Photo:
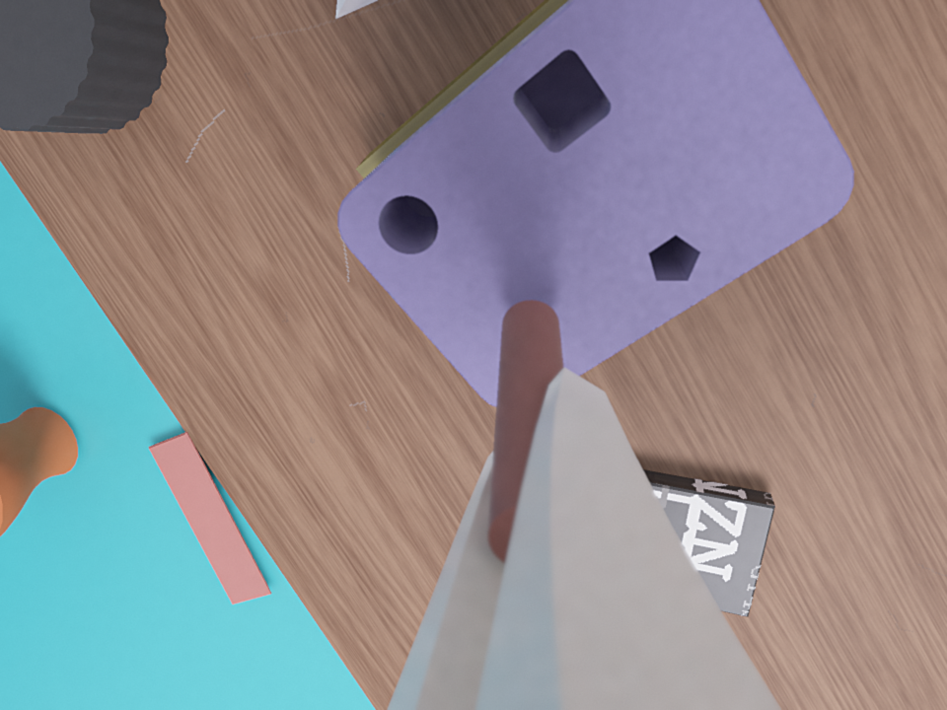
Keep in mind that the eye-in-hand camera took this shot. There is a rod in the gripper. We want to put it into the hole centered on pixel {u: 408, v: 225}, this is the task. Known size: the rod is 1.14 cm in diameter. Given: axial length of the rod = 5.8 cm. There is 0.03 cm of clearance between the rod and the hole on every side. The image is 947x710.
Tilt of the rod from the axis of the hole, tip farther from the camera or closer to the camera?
Closer
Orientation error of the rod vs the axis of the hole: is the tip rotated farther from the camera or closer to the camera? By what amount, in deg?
Closer, 2°
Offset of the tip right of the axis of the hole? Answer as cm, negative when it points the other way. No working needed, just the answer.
2.89
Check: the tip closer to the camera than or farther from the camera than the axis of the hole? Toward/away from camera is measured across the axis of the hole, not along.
Farther
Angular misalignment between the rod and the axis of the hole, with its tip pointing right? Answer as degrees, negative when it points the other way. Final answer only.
-2
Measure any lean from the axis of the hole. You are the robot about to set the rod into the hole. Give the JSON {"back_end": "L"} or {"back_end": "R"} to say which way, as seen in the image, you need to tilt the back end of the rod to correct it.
{"back_end": "L"}
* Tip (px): (530, 326)
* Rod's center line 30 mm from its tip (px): (531, 412)
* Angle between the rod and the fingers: 0°
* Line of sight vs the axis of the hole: 20°
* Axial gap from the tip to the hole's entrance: 0.77 cm
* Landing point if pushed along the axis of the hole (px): (531, 310)
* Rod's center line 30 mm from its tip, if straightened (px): (526, 405)
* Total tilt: 3°
